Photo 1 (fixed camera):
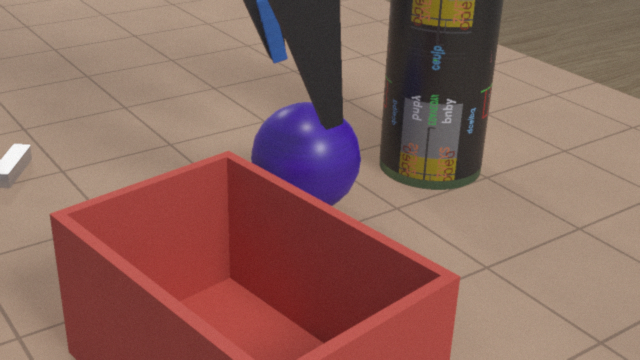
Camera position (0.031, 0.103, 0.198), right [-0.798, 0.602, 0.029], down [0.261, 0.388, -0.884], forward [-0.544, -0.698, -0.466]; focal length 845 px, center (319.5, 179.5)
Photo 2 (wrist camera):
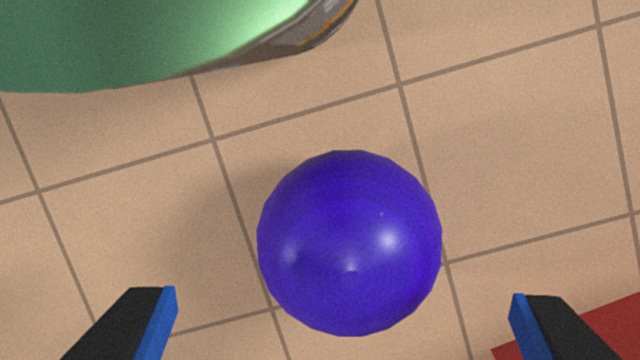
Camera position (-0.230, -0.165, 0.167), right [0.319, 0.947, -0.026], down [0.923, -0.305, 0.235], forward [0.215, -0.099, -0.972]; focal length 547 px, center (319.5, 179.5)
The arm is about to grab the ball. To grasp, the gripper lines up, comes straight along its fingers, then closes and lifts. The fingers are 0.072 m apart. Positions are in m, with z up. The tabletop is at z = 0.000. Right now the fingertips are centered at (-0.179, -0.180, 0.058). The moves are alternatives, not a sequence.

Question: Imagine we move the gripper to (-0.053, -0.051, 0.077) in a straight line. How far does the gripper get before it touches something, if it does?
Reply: All the way

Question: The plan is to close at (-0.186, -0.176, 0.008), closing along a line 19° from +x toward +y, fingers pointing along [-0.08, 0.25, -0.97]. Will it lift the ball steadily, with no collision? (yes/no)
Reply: yes

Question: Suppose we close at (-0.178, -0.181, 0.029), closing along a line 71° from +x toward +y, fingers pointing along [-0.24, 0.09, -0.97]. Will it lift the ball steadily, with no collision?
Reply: Yes
